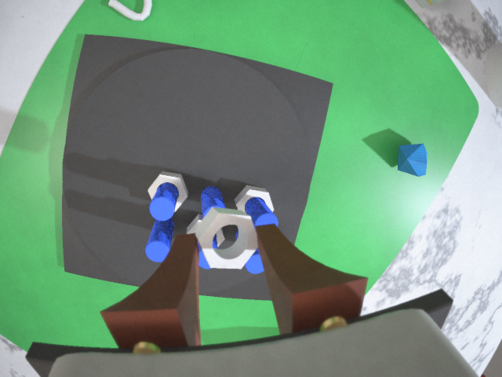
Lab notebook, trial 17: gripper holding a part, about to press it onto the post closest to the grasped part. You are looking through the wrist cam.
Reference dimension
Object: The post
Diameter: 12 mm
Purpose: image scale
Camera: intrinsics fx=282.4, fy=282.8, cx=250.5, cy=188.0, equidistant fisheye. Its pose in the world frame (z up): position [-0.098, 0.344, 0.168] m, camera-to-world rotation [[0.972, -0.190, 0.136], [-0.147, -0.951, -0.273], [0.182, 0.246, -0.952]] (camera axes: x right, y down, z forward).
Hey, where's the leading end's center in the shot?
(222,233)
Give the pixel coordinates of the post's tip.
(215,217)
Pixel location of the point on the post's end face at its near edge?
(212,205)
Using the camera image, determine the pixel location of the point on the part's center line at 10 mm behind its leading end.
(230,242)
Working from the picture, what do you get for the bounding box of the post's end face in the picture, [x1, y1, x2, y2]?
[202, 205, 227, 229]
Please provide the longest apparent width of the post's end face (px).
25
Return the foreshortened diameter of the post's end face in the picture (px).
23
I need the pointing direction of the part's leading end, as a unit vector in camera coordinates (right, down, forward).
[-0.35, -0.14, 0.92]
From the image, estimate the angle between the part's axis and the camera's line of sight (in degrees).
23
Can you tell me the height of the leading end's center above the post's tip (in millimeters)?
26
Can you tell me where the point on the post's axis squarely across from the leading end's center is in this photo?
(219,241)
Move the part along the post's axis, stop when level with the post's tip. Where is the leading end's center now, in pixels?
(217,211)
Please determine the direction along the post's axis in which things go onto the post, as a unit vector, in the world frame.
[0.00, 0.00, -1.00]
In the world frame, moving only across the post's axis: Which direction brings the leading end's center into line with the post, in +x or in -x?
-x
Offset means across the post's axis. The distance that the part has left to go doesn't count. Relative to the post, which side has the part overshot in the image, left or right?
Right
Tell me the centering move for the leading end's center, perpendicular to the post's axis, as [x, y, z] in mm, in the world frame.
[-1.6, -2.7, 0.0]
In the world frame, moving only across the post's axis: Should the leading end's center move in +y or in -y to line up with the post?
-y
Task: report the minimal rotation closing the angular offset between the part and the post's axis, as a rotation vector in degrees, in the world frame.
[4, -11, 0]
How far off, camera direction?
3 mm too close to the camera.
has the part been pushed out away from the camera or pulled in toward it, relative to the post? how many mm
pulled in toward the camera, 3 mm
